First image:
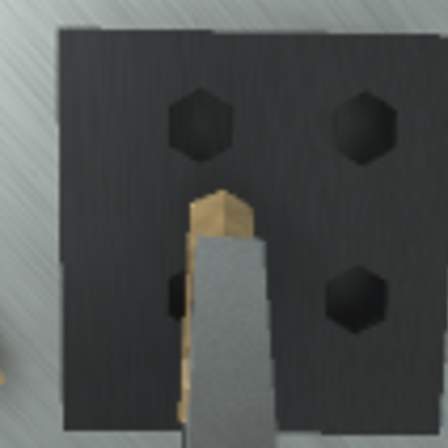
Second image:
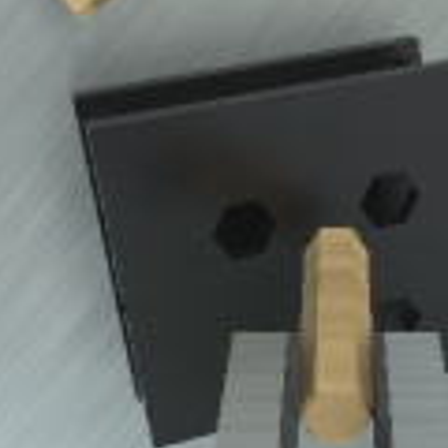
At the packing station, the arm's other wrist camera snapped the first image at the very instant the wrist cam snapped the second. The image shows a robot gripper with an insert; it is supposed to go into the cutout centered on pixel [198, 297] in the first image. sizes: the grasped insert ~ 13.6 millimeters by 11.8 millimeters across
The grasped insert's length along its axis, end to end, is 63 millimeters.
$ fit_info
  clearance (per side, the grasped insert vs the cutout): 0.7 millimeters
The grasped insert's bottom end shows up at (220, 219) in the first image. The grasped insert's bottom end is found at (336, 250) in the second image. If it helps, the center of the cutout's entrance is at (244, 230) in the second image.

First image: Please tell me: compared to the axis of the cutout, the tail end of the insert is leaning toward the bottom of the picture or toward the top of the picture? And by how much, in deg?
Hard to tell from this view: probably between 6° down and 37° down. I'd look again from closer, or from another side.
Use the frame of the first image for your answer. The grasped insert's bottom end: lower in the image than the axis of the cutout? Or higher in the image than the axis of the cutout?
Higher
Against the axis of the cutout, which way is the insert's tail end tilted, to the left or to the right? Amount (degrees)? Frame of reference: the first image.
Unclear from this view: somewhere between 25° left and 6° right. A closer look or another angle would help.
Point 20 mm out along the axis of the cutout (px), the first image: (197, 315)
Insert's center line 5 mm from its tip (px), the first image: (220, 231)
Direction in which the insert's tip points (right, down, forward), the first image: [0.00, -0.55, 0.84]
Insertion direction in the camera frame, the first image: [-0.01, -0.23, 0.97]
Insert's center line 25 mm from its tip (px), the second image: (336, 305)
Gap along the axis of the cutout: 10.8 mm
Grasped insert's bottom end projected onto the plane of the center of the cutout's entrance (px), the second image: (320, 231)
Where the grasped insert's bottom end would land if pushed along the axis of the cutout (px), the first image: (220, 213)
